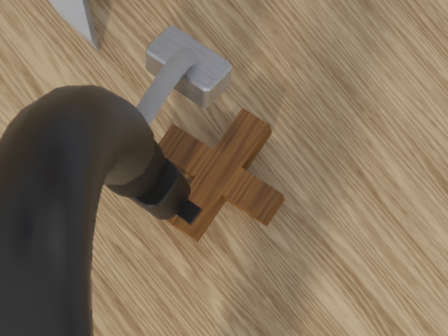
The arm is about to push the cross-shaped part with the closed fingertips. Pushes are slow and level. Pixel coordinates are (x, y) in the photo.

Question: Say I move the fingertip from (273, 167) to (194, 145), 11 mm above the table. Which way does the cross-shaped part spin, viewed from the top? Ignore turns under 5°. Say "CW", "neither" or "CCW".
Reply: CCW
